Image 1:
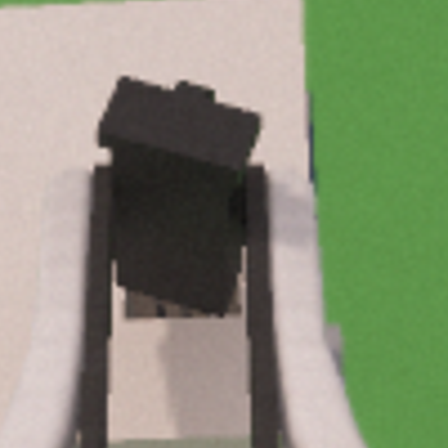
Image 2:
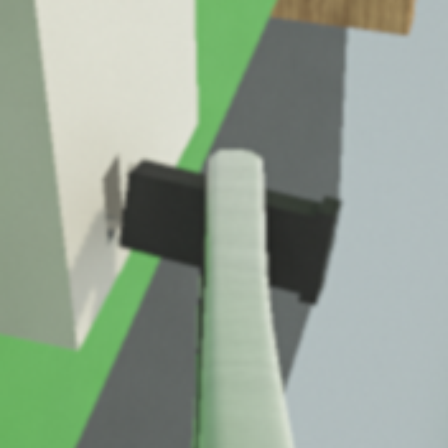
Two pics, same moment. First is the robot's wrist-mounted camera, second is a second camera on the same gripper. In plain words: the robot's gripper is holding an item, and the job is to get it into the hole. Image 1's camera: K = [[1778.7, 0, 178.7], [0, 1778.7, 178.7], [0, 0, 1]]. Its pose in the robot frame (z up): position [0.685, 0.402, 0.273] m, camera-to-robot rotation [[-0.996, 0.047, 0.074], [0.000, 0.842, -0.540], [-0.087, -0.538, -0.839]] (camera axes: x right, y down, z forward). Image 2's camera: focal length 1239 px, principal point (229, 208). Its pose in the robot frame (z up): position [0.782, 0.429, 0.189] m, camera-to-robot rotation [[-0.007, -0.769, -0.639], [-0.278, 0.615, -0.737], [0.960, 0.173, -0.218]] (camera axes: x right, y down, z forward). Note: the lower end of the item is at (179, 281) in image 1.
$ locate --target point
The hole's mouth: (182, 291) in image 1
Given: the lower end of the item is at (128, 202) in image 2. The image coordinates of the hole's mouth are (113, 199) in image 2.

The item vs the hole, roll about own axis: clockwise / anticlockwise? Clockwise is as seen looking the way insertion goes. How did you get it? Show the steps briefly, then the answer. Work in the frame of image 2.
Across its tip, its midline runs from (123, 239) to (134, 164)
Matched to the hole, that would run from (127, 232) to (129, 170)
So it's rolled about 19° clockwise
Answer: Clockwise
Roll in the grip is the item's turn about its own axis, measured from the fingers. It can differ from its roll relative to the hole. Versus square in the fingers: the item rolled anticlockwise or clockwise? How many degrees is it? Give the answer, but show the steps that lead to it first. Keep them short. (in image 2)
Across its tip, its midline runs from (123, 239) to (134, 164)
Square in the fingers, that would run from (127, 232) to (129, 170)
So it's rolled about 19° clockwise
Answer: 19° clockwise
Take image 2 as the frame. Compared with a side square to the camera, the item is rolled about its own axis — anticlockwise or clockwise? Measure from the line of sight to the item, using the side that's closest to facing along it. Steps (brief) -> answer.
Across its tip, its midline runs from (123, 239) to (134, 164)
Square to the camera, that would run from (118, 242) to (138, 162)
So it's rolled about 24° anticlockwise
Answer: Anticlockwise
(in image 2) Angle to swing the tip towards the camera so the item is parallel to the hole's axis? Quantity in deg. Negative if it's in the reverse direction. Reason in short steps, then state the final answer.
If it were straight, the item would be seen about 73° from end-on
It's seen about 76° from end-on
Its rear end leans 76 - 73 = 3° further from the camera, so its tip points nearer to the camera
Answer: -3
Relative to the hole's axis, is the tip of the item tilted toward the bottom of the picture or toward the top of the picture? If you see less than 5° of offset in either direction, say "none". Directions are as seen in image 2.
none
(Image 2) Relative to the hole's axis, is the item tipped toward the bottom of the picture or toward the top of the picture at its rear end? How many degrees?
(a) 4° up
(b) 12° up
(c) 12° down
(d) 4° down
d
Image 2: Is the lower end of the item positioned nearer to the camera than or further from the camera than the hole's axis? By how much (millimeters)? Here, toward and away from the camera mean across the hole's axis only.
0.1 mm nearer
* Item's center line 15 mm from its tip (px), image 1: (179, 180)
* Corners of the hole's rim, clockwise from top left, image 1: (124, 267), (239, 262), (241, 315), (123, 320)
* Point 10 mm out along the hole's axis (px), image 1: (171, 227)
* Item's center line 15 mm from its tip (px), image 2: (261, 235)
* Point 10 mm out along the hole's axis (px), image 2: (200, 215)
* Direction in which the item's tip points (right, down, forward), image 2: [-0.96, -0.24, 0.16]
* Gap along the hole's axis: 1.8 mm
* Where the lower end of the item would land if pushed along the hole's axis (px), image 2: (113, 199)
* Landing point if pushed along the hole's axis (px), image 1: (181, 292)
